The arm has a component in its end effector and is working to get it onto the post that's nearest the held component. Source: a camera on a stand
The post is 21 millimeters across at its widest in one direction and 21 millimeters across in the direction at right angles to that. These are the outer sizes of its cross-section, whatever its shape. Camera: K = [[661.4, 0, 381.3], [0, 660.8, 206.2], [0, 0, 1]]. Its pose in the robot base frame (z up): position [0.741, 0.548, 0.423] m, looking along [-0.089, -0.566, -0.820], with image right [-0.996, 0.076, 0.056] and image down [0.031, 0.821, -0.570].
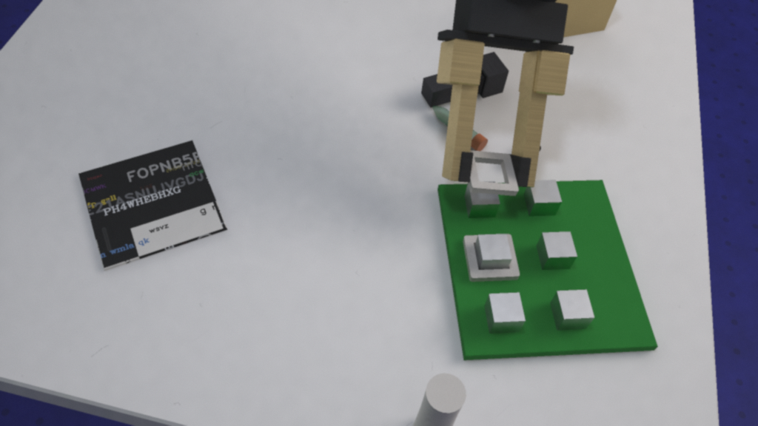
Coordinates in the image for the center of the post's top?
(483, 192)

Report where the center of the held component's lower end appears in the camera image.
(488, 175)

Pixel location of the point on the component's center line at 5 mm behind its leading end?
(491, 170)

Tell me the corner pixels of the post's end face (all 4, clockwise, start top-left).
(468, 182), (495, 181), (500, 203), (472, 204)

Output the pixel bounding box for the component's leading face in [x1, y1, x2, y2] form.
[462, 154, 516, 196]

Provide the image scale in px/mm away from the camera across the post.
1.0

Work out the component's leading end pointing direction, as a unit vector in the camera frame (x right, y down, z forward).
[-0.21, 0.59, 0.78]

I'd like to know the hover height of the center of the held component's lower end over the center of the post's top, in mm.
16.5

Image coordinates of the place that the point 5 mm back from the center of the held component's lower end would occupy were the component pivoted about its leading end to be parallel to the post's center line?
(490, 171)

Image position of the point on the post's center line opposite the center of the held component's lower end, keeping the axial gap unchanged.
(488, 179)

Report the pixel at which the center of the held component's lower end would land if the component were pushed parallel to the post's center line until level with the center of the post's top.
(484, 188)

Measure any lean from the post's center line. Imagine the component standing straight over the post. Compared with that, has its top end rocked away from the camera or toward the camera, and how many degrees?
Away from the camera, 5 degrees.

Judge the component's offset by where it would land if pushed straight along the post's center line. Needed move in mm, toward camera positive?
4.3 mm

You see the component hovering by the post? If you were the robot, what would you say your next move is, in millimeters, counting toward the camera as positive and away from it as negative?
+4.3 mm

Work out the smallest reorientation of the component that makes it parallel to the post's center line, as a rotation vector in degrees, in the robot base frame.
[-2, 9, 0]

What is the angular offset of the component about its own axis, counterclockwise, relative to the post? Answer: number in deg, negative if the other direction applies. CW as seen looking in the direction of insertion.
0

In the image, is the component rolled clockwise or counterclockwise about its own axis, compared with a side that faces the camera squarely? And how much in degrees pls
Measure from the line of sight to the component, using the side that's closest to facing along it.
31° counterclockwise

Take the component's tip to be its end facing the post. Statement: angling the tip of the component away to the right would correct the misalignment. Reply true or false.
true

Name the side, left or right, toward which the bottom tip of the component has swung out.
left

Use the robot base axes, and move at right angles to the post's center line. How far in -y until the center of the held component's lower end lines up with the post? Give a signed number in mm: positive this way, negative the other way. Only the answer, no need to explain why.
-4.1

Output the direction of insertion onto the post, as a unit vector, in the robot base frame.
[0.00, 0.00, -1.00]

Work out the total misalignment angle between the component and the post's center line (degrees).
9
